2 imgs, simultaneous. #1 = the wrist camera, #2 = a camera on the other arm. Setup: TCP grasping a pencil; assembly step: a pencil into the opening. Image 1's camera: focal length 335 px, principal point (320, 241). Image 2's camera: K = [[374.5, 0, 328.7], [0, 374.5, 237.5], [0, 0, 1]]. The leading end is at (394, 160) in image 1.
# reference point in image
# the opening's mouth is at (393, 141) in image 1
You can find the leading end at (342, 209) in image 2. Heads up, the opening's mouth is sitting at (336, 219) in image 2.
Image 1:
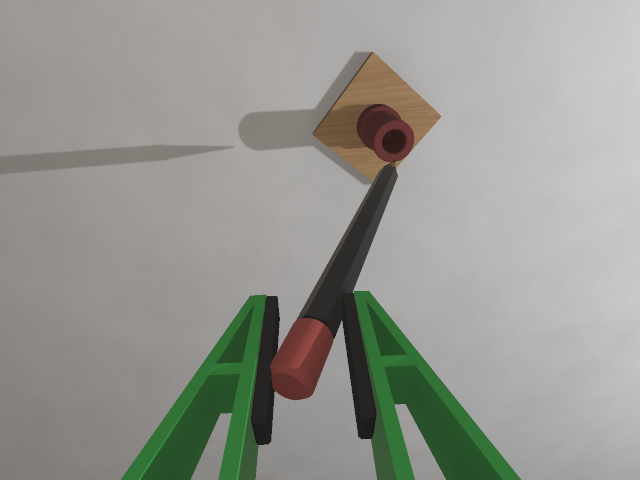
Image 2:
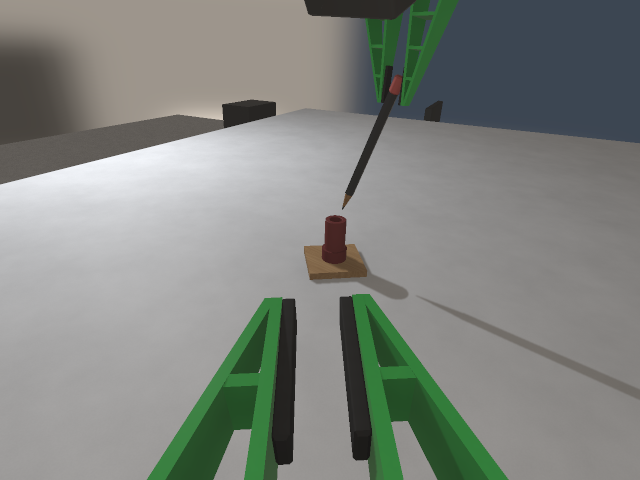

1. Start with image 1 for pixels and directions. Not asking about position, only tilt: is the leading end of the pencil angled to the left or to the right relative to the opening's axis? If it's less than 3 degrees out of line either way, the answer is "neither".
Right
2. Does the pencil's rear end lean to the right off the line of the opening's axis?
No
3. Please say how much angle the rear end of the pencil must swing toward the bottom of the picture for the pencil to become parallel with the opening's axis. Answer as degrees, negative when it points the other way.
-1.1
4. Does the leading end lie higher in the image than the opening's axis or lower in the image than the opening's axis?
Lower
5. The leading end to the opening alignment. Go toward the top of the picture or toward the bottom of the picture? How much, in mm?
7 mm up
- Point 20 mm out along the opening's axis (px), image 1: (405, 153)
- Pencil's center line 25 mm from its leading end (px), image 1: (385, 178)
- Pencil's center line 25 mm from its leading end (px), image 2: (351, 187)
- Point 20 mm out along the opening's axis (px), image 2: (337, 198)
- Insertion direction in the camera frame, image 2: [-0.04, 0.89, 0.45]
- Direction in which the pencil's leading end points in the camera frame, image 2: [-0.31, 0.72, 0.62]
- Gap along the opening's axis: 8 mm
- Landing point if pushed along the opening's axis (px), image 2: (341, 217)
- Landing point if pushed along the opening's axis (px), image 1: (390, 156)
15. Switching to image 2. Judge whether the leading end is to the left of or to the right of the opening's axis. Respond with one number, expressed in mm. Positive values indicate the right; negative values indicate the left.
+5
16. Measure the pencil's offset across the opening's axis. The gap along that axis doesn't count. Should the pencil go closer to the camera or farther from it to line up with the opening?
Closer
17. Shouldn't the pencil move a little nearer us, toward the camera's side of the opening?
Yes
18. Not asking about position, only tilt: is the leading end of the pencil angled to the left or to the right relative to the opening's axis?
Left
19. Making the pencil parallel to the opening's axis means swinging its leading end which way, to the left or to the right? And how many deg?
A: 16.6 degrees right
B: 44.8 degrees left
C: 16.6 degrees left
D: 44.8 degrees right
A
